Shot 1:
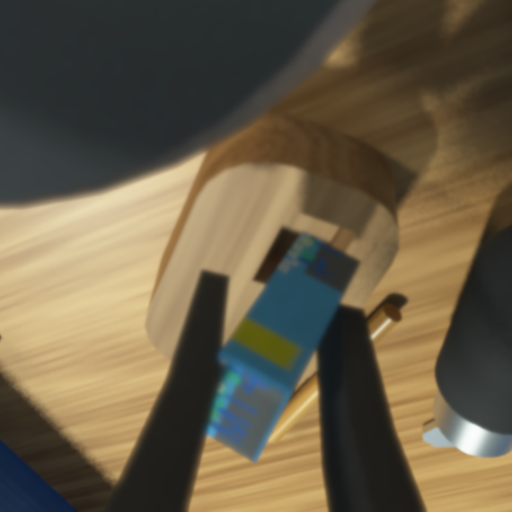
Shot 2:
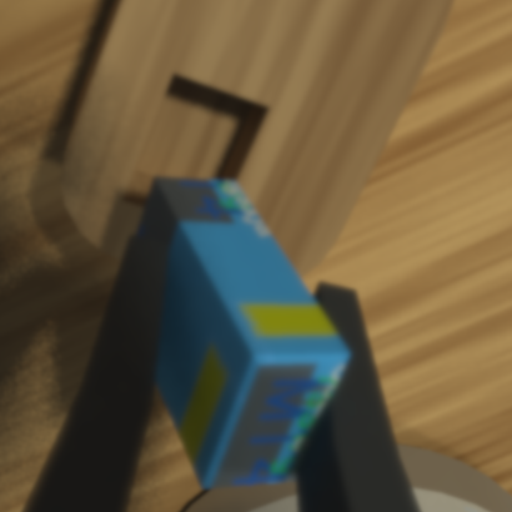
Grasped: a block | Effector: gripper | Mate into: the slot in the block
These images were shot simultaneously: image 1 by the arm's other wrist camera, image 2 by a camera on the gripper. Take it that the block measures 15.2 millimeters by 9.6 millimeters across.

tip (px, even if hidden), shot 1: (316, 279)
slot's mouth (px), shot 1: (303, 257)
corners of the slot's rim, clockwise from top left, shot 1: (290, 209), (357, 233), (314, 300), (251, 280)
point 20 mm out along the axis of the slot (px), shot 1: (298, 351)
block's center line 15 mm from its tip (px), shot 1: (279, 341)
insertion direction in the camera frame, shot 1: [0.06, -0.60, 0.80]
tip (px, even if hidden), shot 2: (174, 234)
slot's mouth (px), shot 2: (194, 154)
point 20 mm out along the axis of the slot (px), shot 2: (195, 245)
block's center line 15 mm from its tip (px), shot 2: (223, 324)
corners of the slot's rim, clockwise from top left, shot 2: (173, 72), (270, 107), (214, 230), (121, 200)
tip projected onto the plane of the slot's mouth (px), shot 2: (175, 191)
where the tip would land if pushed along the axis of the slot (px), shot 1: (317, 236)
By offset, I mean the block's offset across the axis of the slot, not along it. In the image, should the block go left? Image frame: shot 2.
No
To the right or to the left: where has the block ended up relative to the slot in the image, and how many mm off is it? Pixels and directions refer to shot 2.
To the left, 2.1 mm
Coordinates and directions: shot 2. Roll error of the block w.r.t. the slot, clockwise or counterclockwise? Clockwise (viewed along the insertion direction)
counterclockwise
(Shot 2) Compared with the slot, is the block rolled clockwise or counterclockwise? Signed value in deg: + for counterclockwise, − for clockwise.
5
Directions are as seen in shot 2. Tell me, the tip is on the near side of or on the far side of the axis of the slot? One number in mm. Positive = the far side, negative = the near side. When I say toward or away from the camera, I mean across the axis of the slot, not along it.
4.9
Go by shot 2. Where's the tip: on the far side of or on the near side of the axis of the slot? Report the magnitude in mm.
far side, 4.9 mm
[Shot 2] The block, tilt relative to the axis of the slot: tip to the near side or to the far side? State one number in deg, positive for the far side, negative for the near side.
-7
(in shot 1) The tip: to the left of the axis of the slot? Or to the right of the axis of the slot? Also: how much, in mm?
right, 2.3 mm
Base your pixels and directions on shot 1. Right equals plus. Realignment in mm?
-2.3 mm
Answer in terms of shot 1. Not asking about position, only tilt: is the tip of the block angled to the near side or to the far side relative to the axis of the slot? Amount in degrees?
far side, 7°
